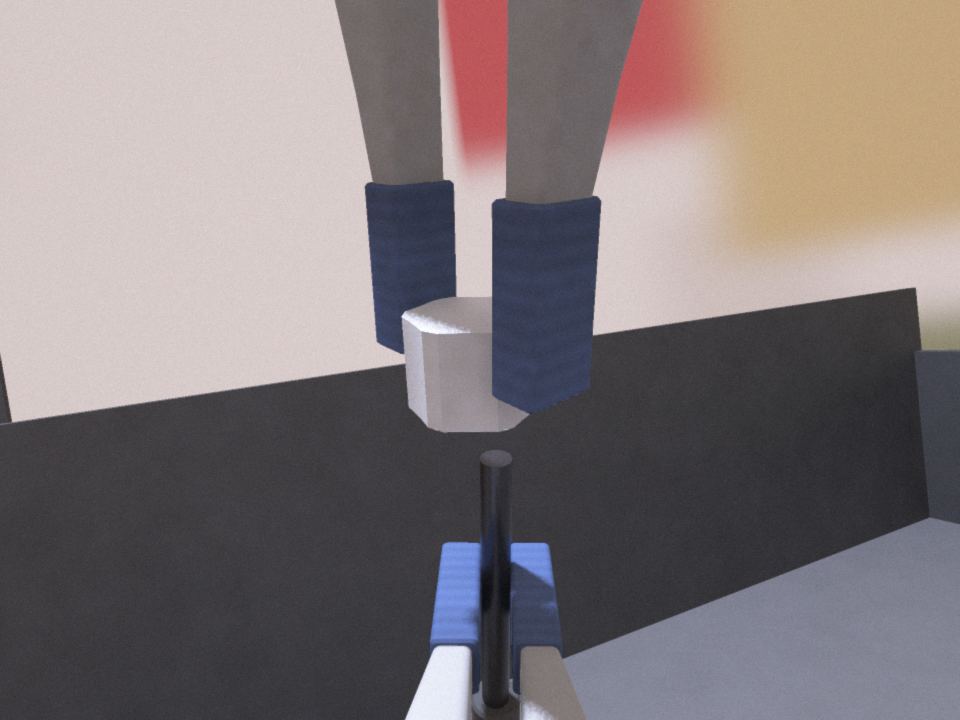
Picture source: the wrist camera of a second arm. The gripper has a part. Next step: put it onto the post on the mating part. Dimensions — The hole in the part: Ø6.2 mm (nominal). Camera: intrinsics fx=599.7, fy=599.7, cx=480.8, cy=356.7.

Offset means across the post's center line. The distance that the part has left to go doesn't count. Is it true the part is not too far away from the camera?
Yes
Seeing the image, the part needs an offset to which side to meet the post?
The right
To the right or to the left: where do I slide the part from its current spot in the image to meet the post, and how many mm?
To the right, 3.6 mm
